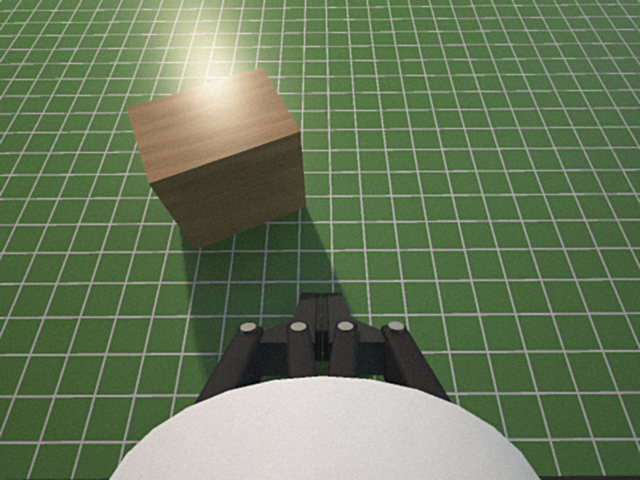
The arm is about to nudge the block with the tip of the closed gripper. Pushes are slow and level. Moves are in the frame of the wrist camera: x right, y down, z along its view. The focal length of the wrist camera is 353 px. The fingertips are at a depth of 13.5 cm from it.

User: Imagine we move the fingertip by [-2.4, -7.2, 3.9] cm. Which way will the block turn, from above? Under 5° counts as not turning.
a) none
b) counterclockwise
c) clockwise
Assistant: b
